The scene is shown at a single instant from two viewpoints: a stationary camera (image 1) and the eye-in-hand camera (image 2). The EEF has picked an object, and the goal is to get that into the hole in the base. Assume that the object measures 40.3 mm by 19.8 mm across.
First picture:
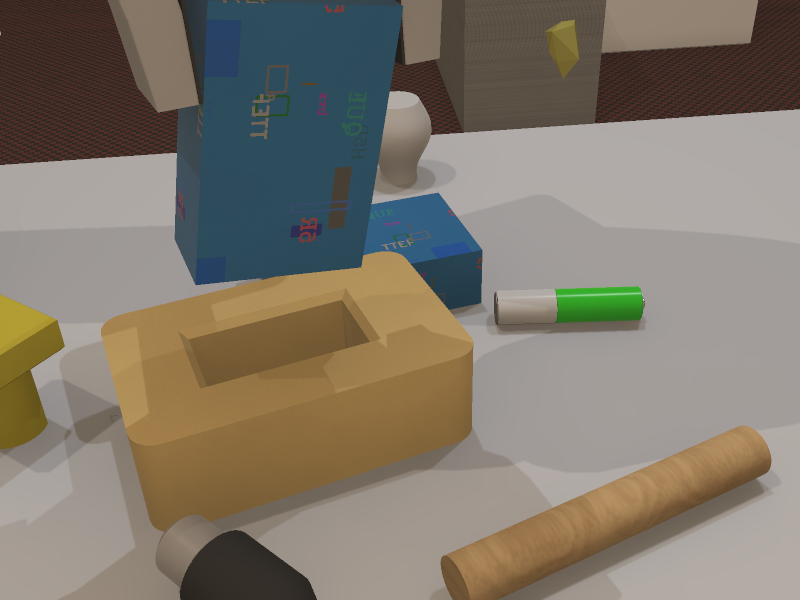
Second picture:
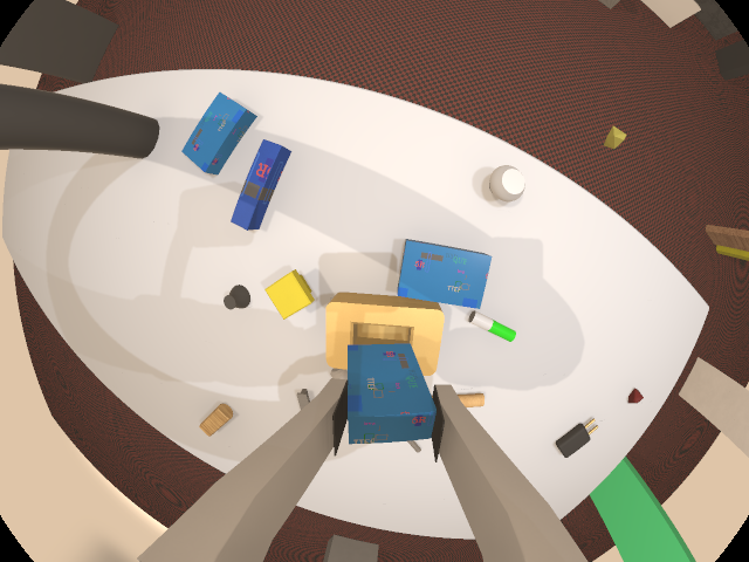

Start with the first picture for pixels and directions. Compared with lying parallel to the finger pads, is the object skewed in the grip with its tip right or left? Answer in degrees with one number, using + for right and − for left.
-10
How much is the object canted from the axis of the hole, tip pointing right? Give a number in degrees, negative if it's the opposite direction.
-11
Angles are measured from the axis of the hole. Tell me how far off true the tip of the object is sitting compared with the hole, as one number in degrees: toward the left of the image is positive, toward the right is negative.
11°
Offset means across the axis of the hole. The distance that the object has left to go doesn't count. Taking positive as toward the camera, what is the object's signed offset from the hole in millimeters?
+0.7 mm
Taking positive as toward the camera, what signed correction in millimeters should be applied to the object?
-0.7 mm
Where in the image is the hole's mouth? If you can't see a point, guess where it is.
(278, 334)
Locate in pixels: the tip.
(268, 253)
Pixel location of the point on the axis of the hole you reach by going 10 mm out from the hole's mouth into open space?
(273, 302)
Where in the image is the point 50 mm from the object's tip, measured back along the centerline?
(287, 52)
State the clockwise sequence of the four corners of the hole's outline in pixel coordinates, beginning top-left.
(187, 333), (341, 293), (370, 336), (206, 381)
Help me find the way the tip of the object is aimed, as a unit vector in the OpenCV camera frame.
[-0.16, 0.82, 0.55]
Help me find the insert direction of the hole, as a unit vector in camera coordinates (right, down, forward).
[0.03, 0.83, 0.56]
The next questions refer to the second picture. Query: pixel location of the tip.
(378, 357)
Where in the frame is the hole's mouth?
(381, 340)
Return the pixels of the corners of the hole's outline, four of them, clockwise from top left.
(353, 324), (411, 329), (408, 355), (352, 350)
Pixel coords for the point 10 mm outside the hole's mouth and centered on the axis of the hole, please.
(380, 346)
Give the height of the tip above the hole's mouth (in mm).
24.6 mm
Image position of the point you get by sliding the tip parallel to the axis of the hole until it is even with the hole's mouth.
(381, 341)
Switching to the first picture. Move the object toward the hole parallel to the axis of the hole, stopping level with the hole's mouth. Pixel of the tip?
(279, 336)
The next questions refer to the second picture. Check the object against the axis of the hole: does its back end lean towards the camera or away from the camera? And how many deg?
away, 3°
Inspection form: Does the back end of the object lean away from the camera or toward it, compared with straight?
The back end leans 3° away from the camera.
